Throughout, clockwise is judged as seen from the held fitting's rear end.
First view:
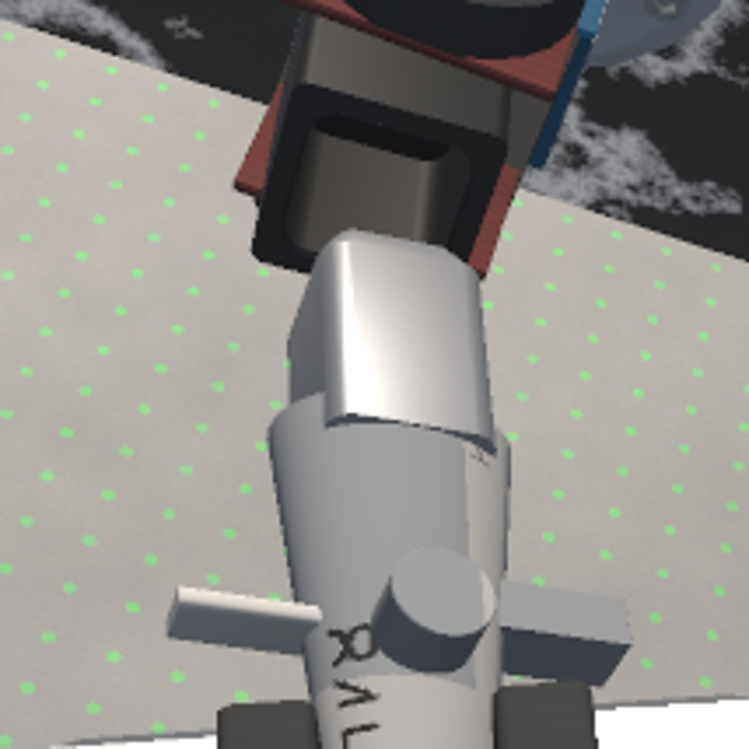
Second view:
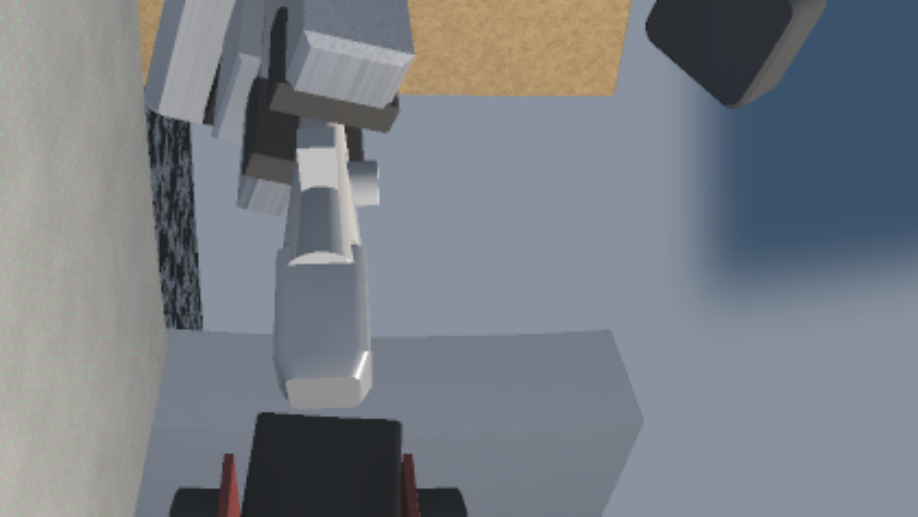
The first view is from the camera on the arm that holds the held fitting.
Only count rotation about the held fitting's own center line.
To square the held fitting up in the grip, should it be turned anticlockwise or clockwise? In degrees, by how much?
anticlockwise, 20.1°
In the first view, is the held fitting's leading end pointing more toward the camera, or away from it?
away
